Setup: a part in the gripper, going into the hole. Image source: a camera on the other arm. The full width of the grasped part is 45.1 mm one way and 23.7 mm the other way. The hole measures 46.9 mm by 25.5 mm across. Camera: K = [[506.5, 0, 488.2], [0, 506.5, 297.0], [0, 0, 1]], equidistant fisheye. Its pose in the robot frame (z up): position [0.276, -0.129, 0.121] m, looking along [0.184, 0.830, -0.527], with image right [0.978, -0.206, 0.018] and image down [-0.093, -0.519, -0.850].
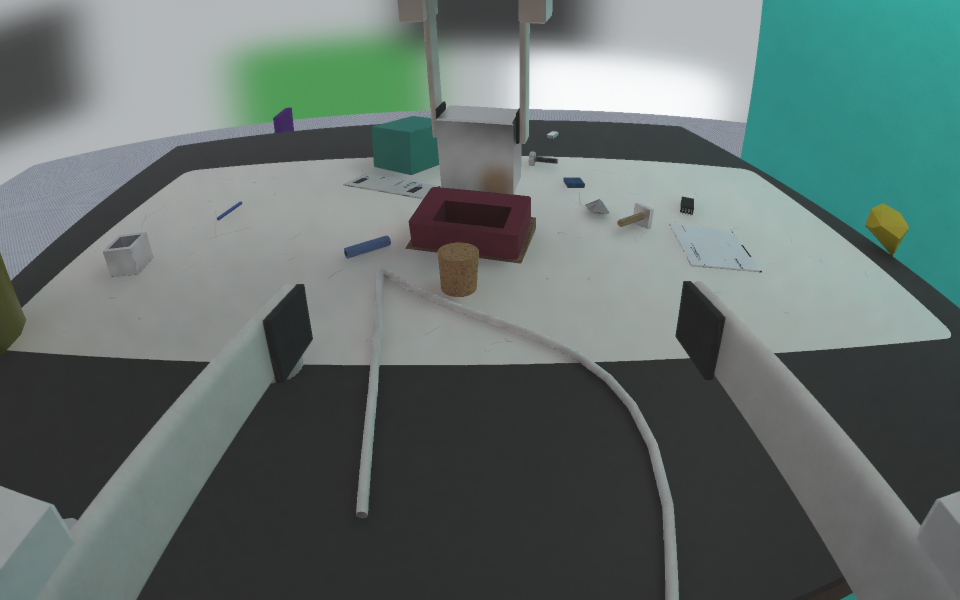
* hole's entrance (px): (472,213)
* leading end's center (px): (481,182)
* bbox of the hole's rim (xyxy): [432, 200, 512, 228]
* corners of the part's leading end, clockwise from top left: (453,172), (519,178), (512,195), (443,188)
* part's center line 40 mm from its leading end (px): (479,123)
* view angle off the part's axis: 61°
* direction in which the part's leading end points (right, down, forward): [0.03, 0.74, 0.67]
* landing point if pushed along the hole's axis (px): (483,214)
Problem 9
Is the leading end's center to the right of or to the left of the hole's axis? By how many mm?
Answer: right, 7 mm
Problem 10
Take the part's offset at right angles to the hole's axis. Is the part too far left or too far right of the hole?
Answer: right
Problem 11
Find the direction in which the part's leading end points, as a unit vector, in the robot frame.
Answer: [0.08, 0.16, -0.98]
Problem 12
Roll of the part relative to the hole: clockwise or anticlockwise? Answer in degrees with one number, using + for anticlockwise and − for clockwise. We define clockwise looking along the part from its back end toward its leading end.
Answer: 0
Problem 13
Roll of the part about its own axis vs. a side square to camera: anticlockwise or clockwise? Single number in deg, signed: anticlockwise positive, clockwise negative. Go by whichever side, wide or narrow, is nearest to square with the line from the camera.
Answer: -16
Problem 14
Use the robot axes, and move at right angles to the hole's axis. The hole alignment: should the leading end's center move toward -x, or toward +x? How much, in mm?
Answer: -x, 6 mm
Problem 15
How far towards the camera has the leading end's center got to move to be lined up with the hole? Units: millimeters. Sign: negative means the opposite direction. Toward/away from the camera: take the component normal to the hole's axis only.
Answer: -2
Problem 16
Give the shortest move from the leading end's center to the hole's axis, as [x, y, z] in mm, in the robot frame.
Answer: [-6.4, 2.7, -0.1]
